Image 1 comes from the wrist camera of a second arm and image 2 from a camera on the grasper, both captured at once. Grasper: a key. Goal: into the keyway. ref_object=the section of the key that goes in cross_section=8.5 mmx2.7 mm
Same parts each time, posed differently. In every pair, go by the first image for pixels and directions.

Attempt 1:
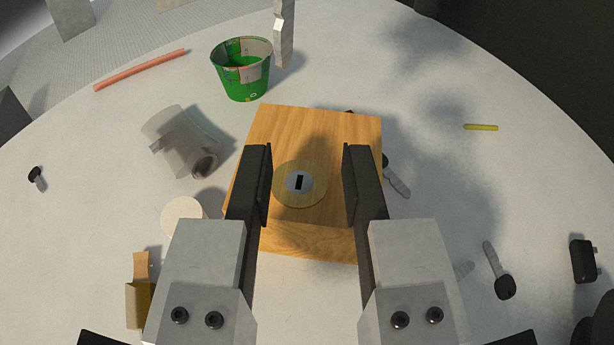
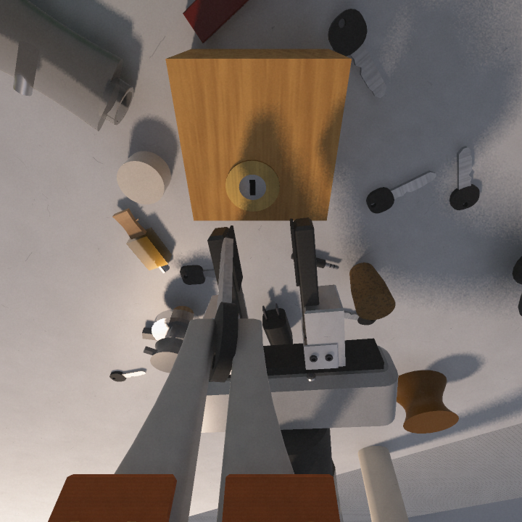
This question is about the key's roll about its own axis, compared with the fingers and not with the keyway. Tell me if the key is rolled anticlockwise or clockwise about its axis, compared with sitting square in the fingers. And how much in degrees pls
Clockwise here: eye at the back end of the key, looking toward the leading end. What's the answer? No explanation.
Clockwise, 18.1°
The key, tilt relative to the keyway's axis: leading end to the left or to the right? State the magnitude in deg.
Left, 2.1°
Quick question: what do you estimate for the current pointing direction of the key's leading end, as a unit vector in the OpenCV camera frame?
[-0.07, 0.48, 0.87]

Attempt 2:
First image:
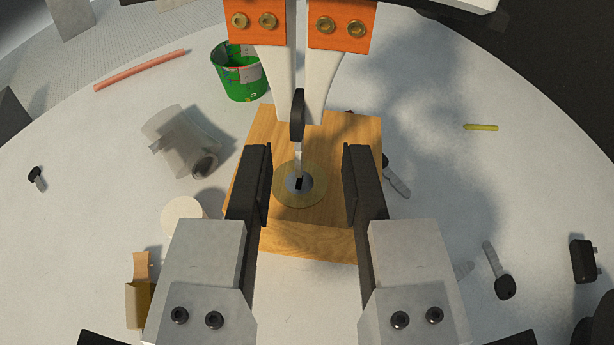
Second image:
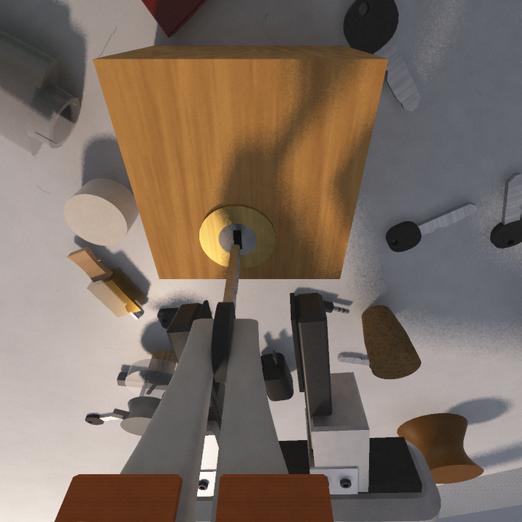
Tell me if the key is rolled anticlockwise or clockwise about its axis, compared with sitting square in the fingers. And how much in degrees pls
0.0°
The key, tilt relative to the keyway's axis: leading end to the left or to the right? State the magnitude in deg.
0.0°
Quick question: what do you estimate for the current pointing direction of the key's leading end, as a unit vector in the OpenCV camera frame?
[-0.02, 0.57, 0.82]

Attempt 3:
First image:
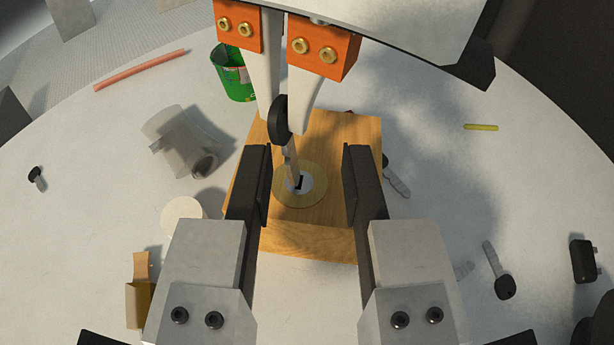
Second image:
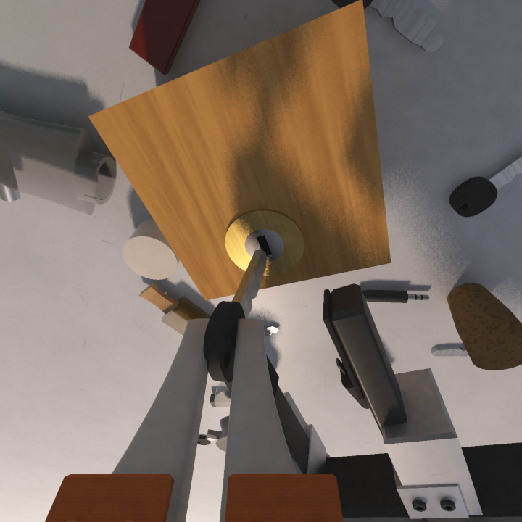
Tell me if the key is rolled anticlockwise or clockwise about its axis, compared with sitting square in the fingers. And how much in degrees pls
Anticlockwise, 9.0°
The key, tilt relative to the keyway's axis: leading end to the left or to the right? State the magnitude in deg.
Right, 6.6°
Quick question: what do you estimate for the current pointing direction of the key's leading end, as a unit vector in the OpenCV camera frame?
[0.10, 0.65, 0.75]

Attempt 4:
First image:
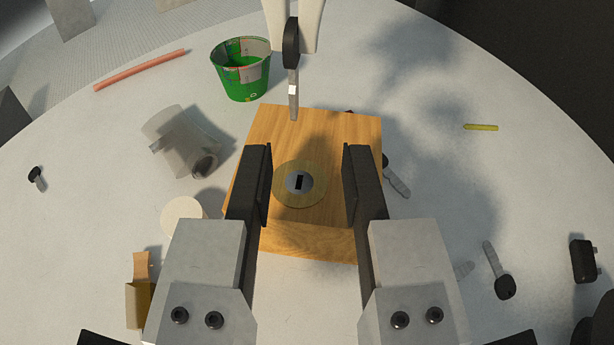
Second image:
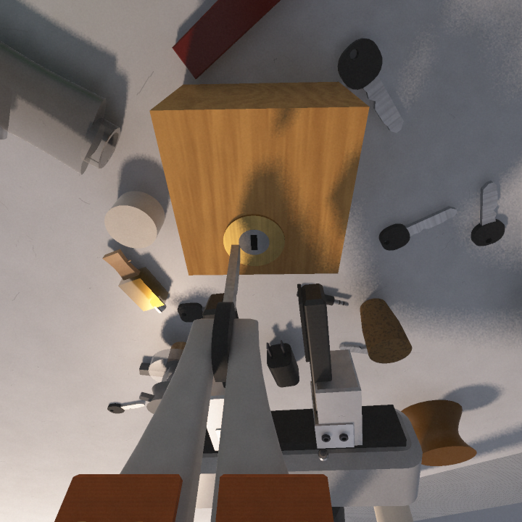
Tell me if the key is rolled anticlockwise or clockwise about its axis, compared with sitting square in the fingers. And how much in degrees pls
0.0°
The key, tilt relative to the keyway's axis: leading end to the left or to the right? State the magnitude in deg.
Right, 0.1°
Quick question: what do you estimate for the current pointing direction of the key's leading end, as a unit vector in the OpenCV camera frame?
[-0.02, 0.57, 0.82]

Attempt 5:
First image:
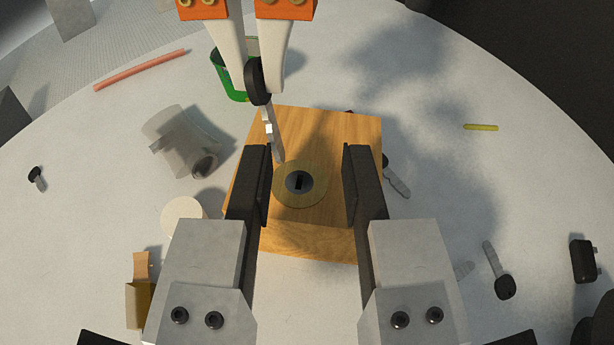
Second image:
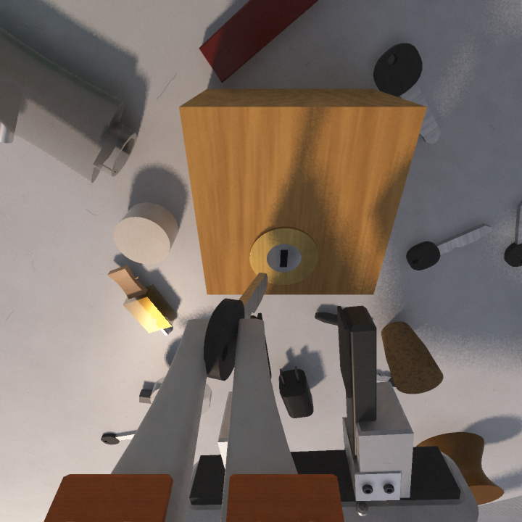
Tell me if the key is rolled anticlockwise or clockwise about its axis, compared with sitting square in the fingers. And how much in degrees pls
Clockwise, 2.1°
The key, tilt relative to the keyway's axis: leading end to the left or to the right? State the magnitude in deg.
Right, 10.3°
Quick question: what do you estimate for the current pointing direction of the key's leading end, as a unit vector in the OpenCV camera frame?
[0.18, 0.79, 0.59]

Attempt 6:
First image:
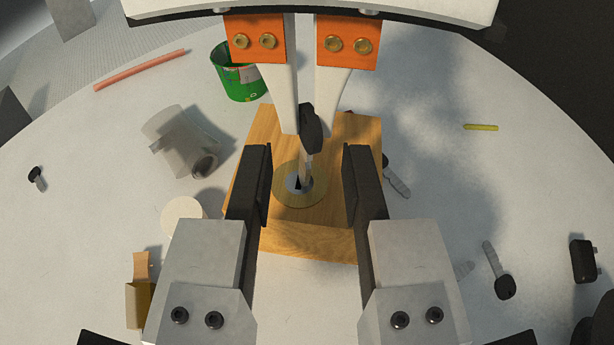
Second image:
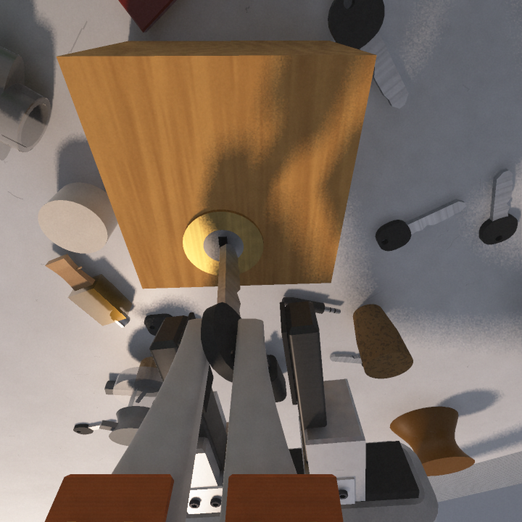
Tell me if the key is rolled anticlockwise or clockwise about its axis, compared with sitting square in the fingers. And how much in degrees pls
Anticlockwise, 29.1°
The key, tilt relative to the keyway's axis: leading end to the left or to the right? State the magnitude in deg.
Left, 2.2°
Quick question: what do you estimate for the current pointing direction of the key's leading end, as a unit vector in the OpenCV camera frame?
[-0.06, 0.57, 0.82]
